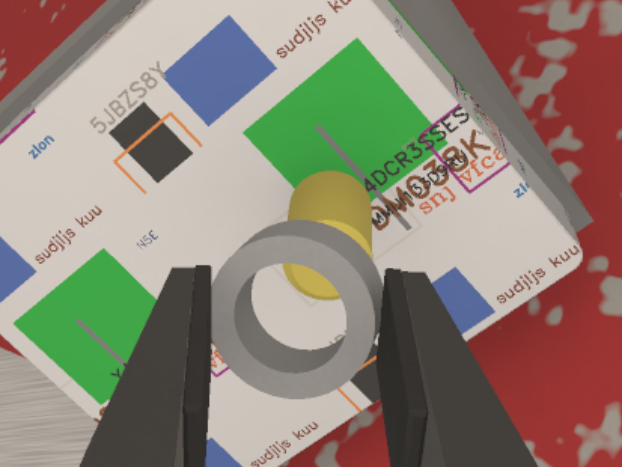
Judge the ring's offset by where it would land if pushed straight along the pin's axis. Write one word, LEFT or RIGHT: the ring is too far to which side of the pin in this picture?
LEFT
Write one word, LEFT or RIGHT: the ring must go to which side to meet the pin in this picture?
RIGHT
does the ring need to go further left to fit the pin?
no
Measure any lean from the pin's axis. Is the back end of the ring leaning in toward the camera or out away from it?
toward
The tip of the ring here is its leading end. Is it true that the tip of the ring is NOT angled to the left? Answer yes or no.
yes
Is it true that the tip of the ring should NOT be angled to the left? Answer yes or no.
no
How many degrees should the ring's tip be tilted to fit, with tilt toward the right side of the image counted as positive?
-10°
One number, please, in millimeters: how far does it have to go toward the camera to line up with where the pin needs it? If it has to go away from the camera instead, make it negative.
-1.8 mm
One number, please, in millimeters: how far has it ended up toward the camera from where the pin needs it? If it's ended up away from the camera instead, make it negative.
+1.8 mm
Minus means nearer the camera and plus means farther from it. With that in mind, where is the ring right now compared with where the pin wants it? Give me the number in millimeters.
-1.8 mm
